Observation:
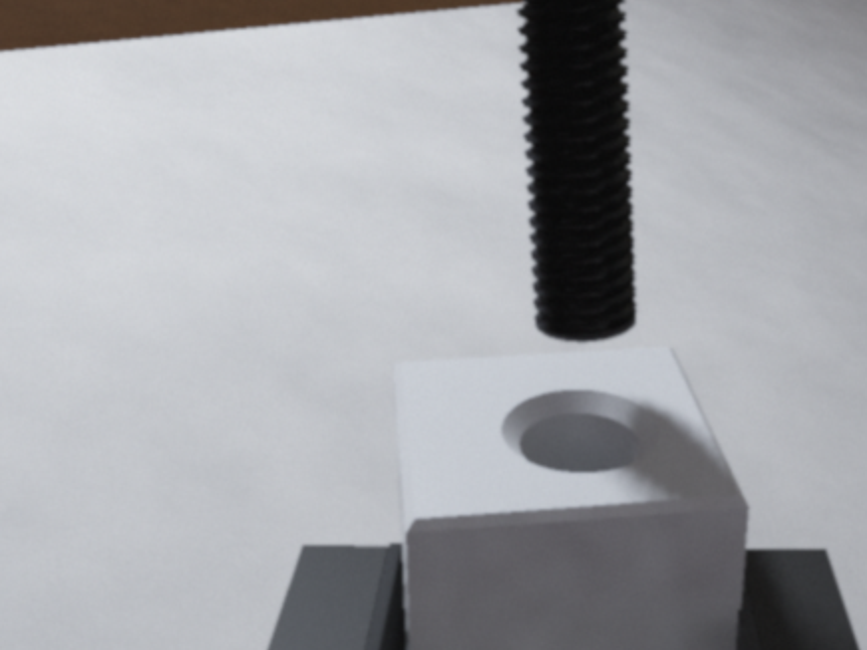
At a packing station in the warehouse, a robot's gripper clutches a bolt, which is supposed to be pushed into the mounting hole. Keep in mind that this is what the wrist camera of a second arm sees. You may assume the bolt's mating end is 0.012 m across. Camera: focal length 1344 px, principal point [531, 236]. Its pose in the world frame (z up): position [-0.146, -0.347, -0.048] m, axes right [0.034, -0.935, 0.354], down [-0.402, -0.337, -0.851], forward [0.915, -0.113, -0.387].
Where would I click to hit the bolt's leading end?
[585, 324]
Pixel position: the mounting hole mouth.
[579, 429]
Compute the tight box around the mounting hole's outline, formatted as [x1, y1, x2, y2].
[519, 398, 640, 462]
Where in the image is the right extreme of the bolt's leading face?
[636, 322]
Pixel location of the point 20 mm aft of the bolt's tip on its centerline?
[577, 152]
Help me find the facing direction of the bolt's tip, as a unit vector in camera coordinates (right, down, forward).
[0.06, 0.95, 0.30]
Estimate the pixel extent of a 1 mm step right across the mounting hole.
9.1
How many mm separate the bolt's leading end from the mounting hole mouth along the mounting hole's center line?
9 mm
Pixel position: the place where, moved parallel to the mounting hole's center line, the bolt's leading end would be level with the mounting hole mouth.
[584, 392]
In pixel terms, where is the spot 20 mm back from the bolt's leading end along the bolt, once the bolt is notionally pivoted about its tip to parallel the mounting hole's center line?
[589, 157]
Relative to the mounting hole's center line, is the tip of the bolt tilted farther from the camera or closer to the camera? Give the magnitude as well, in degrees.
6° closer
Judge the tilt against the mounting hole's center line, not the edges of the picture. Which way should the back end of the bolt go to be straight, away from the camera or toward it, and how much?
Toward the camera, 6 degrees.
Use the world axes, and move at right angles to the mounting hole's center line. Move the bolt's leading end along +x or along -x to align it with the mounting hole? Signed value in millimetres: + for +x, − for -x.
-8
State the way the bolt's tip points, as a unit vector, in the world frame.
[-0.10, -0.41, -0.91]
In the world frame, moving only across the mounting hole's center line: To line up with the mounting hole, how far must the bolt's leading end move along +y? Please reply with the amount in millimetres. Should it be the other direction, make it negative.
0
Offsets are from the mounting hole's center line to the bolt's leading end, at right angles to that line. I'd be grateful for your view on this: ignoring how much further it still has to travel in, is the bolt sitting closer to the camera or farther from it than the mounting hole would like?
farther
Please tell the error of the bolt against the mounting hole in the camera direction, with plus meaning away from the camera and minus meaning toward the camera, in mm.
+8 mm
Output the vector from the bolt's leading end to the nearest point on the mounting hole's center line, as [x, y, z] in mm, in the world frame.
[-7.9, 0.5, -0.2]
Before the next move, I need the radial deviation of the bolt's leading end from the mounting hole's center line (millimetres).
8
